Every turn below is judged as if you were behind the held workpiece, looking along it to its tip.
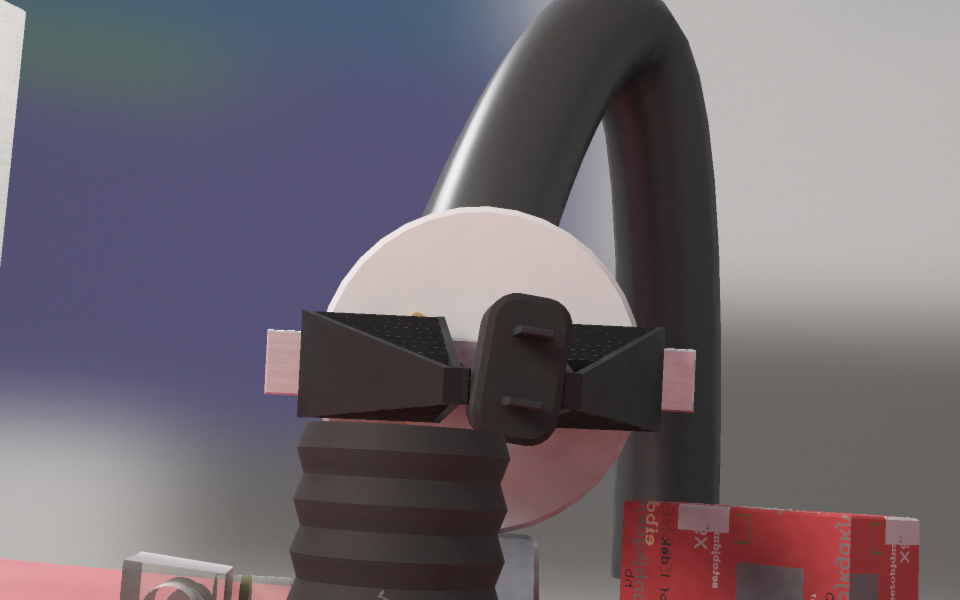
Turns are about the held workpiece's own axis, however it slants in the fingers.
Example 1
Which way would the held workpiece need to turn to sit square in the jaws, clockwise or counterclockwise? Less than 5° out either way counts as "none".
clockwise
